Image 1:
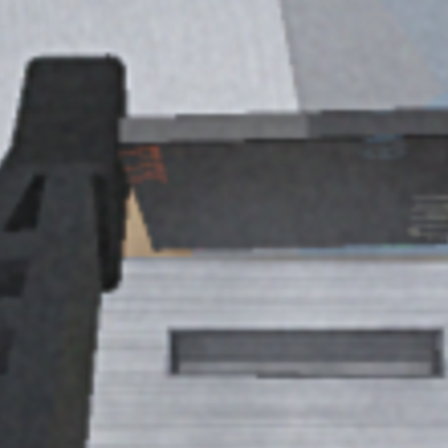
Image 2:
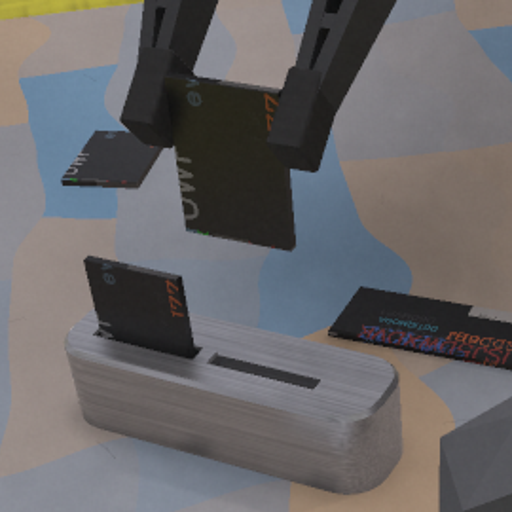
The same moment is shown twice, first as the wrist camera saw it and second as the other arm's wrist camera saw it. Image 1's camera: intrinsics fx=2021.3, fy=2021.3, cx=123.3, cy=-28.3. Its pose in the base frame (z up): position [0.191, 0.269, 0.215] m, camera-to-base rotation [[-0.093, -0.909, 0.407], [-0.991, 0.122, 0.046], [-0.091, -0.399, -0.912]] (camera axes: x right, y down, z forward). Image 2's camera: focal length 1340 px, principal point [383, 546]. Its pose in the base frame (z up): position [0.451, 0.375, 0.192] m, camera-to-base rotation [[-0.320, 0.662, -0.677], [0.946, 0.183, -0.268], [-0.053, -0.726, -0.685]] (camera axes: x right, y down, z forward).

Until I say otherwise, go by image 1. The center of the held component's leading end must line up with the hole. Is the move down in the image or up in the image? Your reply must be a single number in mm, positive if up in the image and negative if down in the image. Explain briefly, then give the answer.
Bottom at [299, 236], hole at [304, 352]
Gap along the axis ≈ 33.3 mm
Pushed straight in, it lands at [303, 332]
Its miss has a component of 20.3 px up in the image
Scale that way ≈ 10.26 px/mm
Offset = 20.3 / 10.26 = 2.0 mm
=> -2.0
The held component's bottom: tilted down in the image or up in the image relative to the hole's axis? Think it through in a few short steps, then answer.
Bottom at [299, 236]
30 mm back along its center line: [294, 134]
If it were straight, that would be at [294, 113]
The difference has a component of 20.7 px down in the image
At about 13.91 px/mm, that's 20.7 / 13.91 = 1.5 mm
Its top leans asin(1.5 / 30) = 3° that way, so its bottom points up in the image
=> Up
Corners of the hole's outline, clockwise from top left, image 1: [171, 333], [438, 333], [440, 372], [171, 372]
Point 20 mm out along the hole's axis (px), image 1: [302, 300]
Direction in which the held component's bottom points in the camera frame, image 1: [0.09, 0.35, 0.93]
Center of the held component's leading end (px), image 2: [240, 239]
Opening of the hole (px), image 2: [264, 370]
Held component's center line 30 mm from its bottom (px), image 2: [224, 92]
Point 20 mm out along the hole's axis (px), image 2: [253, 291]
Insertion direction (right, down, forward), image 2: [0.05, 0.73, 0.69]
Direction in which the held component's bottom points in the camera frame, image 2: [0.03, 0.76, 0.65]
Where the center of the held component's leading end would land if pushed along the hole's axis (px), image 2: [260, 375]
